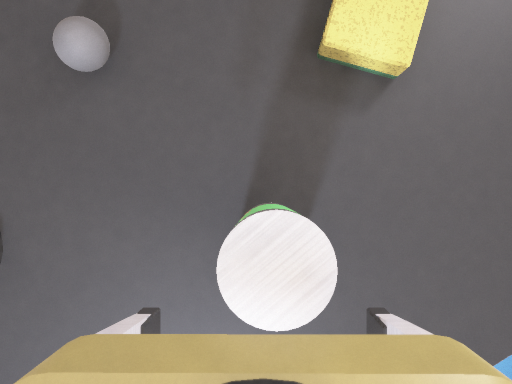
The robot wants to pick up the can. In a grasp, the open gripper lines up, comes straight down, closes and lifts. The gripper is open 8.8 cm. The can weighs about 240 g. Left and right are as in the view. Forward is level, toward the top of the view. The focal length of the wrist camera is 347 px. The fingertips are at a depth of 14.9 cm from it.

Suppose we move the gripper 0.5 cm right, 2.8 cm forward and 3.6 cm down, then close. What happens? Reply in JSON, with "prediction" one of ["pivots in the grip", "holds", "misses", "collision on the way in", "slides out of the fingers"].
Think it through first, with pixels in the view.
Open fingertips: (189, 249) and (354, 248)
Their height above the table: 10.1 cm
Way in: clear.
The fingers overlap it by 3.3 cm from their tips.
Width at the pads: 5.2 cm
Once gripped, the pads press on it head-on.
Weight: about 240 g
Center of mass: (272, 247), 0.4 cm horizontally from the middle of where it's gripped
The pads can hold that.
Answer: {"prediction": "holds"}
